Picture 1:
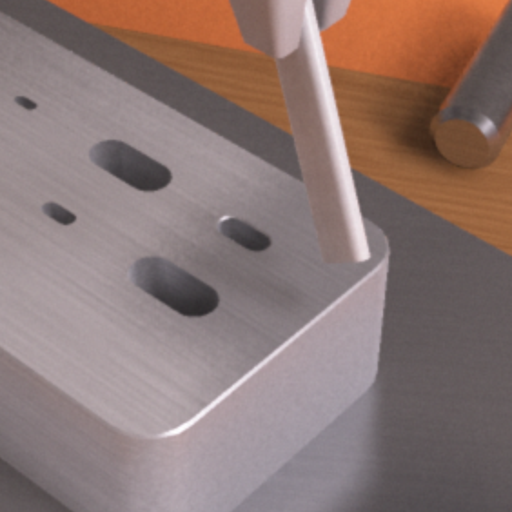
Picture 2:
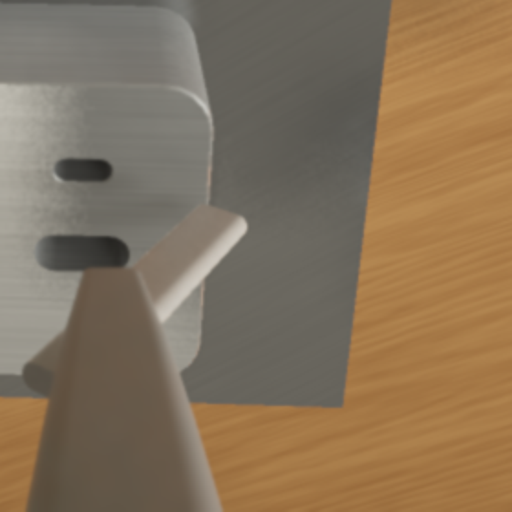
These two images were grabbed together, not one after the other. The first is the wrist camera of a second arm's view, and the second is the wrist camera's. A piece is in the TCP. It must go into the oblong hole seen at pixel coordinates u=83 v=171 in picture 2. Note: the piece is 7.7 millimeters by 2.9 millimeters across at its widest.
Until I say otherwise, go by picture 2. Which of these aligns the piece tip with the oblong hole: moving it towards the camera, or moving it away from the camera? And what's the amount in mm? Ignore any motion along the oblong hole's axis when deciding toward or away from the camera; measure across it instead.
4 mm towards
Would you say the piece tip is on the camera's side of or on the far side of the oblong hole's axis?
Far side
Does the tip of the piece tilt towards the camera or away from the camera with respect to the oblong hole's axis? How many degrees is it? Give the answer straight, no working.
17° away
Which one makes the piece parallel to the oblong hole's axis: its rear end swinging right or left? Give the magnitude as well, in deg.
29° right
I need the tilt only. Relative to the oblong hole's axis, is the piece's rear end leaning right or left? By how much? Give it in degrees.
29° left
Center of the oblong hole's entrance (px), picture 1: (243, 233)
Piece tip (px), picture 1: (346, 259)
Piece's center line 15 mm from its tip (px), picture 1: (321, 152)
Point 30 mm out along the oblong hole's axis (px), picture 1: (245, 61)
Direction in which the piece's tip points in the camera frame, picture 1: [0.23, 0.93, 0.29]
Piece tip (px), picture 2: (220, 219)
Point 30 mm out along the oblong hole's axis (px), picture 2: (78, 328)
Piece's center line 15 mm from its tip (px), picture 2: (175, 264)
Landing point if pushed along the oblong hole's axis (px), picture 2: (213, 183)
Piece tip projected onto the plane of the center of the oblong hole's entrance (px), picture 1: (343, 302)
